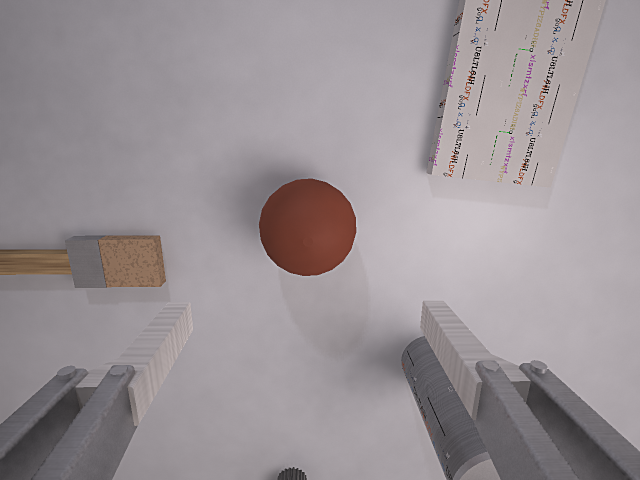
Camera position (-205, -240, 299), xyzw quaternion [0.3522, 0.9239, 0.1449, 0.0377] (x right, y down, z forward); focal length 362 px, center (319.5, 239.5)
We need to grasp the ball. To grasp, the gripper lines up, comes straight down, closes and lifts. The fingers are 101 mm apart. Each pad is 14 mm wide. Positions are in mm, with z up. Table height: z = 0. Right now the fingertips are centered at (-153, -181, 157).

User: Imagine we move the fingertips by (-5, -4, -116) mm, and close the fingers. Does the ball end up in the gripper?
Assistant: Yes.

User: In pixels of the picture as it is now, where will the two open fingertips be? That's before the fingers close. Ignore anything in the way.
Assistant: (240, 230) and (377, 230)

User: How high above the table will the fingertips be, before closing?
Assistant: 40 mm
